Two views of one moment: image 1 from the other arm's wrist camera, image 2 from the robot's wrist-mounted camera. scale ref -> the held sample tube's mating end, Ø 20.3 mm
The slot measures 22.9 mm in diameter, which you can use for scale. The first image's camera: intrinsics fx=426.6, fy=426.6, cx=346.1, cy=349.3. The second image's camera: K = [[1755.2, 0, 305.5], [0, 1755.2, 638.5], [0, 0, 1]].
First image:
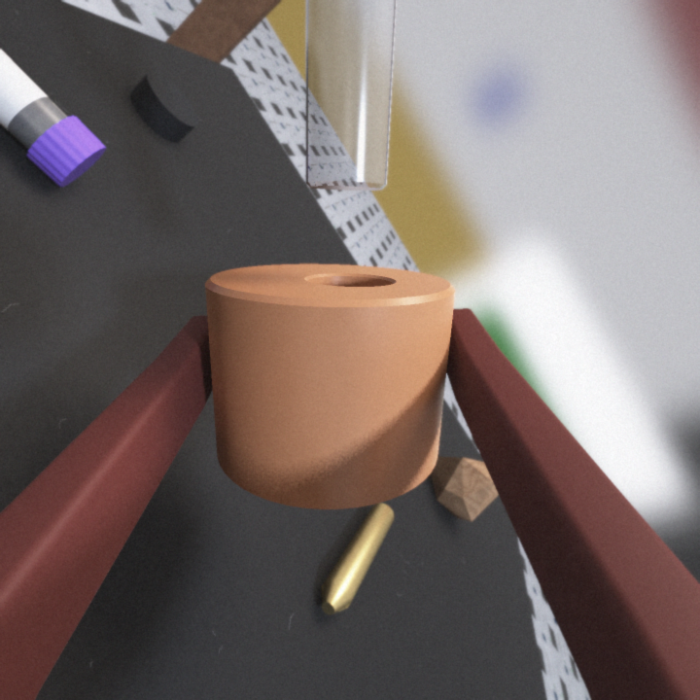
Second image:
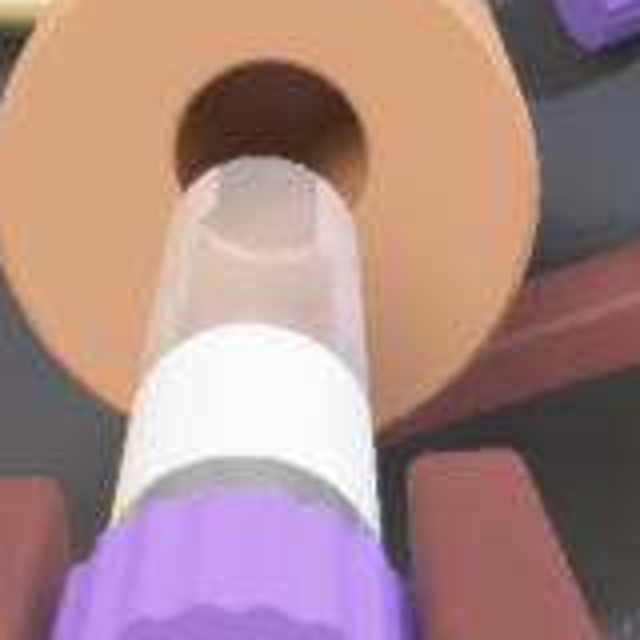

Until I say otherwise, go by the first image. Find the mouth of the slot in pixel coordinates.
(350, 279)
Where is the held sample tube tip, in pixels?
(346, 188)
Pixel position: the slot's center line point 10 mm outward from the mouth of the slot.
(351, 240)
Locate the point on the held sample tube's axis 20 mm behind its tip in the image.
(348, 98)
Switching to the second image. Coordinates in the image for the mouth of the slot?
(271, 163)
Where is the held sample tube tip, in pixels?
(261, 248)
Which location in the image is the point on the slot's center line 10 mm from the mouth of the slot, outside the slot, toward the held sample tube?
(269, 190)
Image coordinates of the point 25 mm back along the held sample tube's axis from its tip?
(256, 338)
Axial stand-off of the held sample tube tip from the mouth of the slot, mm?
23 mm
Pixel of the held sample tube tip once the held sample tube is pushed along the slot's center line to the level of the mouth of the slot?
(265, 182)
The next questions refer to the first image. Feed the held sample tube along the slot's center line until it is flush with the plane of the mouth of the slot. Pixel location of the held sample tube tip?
(343, 278)
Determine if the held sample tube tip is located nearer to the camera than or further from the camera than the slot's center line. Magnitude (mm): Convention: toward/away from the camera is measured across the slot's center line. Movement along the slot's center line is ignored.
1 mm further
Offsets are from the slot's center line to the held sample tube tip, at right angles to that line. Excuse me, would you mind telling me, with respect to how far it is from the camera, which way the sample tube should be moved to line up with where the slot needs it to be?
Nearer the camera
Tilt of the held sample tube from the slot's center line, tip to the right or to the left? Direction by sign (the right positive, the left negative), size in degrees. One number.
0
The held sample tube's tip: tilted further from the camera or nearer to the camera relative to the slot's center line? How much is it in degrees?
0 degrees
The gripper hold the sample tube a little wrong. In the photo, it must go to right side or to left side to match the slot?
Right side
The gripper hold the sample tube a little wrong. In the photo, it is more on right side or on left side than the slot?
Left side
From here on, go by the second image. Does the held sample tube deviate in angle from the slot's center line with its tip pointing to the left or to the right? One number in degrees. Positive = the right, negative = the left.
0
